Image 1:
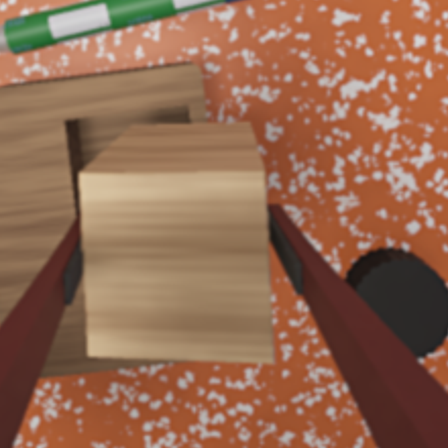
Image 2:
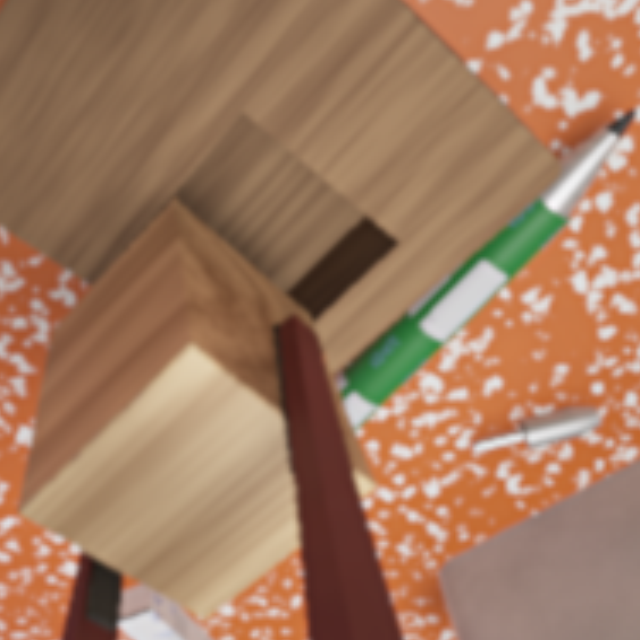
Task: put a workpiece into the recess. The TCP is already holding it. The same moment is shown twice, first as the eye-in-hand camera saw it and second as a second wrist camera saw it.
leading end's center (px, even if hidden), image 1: (193, 182)
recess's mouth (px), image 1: (133, 174)
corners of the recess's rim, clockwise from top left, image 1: (64, 120), (188, 104), (204, 229), (79, 244)
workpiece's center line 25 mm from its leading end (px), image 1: (188, 205)
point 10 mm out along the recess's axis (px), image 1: (131, 181)
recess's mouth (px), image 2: (253, 256)
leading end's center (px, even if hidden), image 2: (181, 322)
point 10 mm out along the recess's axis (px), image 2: (255, 276)
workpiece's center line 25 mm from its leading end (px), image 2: (186, 374)
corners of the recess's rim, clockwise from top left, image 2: (242, 111), (400, 242), (262, 371), (110, 269)
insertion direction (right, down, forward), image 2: [0.00, -0.62, 0.78]
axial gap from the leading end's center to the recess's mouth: 6.2 mm
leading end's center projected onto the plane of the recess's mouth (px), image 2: (182, 309)
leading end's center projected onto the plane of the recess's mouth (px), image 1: (192, 178)

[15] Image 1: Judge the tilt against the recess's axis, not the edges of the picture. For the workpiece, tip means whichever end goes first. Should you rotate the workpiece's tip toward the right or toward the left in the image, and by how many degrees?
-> Toward the left, 6.6°

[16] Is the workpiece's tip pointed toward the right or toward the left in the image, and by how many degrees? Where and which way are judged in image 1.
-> Toward the right, 6.6°

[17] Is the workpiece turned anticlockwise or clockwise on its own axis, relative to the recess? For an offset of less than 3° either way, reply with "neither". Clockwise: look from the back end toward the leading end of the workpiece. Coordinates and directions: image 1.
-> clockwise

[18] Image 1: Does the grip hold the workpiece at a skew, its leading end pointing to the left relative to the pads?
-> no

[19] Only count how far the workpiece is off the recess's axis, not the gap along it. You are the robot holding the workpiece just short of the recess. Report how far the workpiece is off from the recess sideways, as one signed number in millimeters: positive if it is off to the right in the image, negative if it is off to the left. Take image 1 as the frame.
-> +23.7 mm

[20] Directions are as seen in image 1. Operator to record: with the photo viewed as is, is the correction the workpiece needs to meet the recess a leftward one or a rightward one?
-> Leftward

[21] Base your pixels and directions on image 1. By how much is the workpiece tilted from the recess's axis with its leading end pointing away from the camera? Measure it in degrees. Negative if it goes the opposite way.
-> -1.1

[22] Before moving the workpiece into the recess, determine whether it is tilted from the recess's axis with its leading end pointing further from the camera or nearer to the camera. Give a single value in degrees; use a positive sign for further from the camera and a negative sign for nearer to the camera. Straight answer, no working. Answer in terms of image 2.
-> 5.0

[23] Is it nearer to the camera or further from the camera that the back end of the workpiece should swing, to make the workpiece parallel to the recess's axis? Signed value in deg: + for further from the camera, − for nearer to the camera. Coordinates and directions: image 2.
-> 5.0
